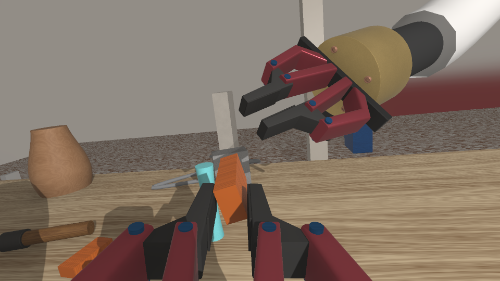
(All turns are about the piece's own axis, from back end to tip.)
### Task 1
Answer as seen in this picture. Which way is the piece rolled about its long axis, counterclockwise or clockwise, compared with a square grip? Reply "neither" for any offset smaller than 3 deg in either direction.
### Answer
counterclockwise
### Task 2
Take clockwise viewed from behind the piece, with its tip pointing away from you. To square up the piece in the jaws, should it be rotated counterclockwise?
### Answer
no
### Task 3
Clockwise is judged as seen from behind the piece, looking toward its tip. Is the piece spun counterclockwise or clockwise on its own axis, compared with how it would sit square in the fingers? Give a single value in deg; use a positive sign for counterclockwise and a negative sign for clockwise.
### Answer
19
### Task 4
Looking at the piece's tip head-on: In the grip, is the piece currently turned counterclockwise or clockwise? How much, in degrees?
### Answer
clockwise, 19 deg
